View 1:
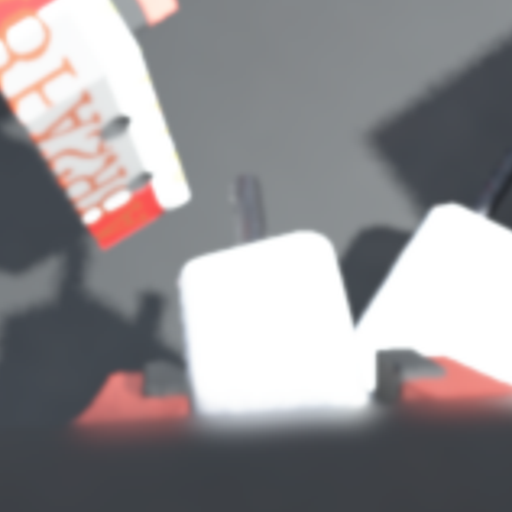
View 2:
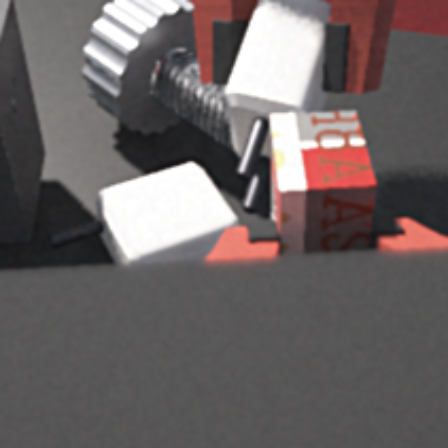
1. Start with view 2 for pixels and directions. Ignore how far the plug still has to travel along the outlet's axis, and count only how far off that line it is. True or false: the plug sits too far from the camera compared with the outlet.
True

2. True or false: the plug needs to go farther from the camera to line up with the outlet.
False

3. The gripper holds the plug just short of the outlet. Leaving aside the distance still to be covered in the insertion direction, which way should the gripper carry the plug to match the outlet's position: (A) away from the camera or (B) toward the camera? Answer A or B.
B

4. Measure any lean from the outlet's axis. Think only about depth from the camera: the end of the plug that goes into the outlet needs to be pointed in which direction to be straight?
Toward the camera

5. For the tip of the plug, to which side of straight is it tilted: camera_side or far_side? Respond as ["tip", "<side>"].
["tip", "far_side"]

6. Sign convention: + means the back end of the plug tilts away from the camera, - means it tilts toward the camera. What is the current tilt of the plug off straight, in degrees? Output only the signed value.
-24.3

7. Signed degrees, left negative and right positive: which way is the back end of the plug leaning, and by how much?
+22.0°

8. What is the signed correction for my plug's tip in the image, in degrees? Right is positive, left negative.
22.0°

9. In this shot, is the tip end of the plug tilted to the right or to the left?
It's tilted to the left.

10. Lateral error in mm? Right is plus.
-12.8 mm

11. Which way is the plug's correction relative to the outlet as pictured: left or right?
Right

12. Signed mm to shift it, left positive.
-12.8 mm
